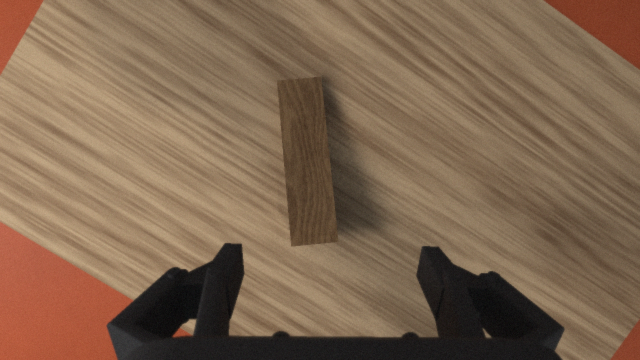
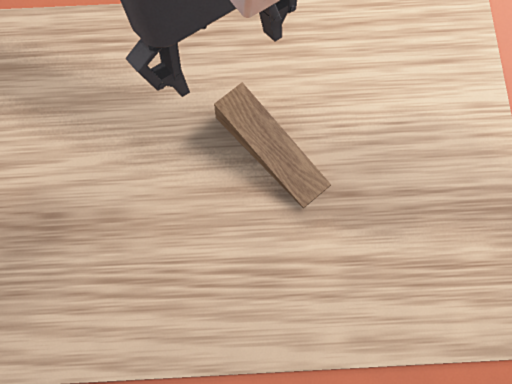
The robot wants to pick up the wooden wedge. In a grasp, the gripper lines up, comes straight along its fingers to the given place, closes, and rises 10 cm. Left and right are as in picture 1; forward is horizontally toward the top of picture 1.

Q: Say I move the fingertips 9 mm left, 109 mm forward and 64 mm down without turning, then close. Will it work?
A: No

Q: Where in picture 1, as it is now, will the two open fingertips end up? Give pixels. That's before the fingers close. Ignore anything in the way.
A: (247, 53) and (375, 57)
